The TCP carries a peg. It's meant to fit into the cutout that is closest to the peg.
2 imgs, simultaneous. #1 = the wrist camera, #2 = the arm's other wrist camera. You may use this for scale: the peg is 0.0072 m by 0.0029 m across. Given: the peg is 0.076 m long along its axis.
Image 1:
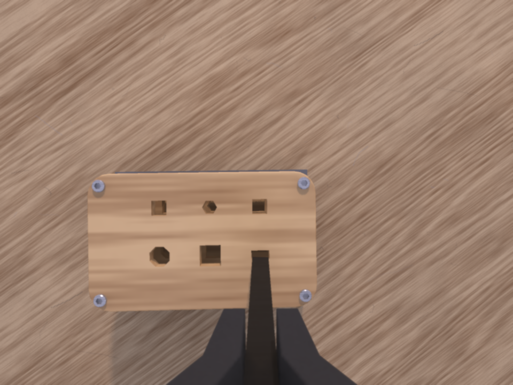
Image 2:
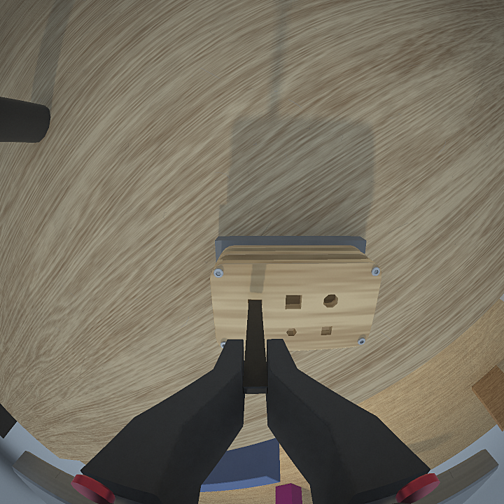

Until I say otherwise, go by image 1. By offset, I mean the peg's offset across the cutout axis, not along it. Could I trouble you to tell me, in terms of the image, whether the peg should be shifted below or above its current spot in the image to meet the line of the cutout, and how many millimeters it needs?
Above, 2 mm
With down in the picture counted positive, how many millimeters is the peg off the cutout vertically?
2 mm
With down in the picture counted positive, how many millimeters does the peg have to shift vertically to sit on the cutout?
-2 mm
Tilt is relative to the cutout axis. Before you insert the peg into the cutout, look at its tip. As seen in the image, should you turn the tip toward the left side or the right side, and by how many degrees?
The left side, 2 degrees
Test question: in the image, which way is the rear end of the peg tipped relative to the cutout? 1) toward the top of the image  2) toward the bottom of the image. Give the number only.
2
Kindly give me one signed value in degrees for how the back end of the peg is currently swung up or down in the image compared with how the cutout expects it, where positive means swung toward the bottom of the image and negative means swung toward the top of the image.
+9°
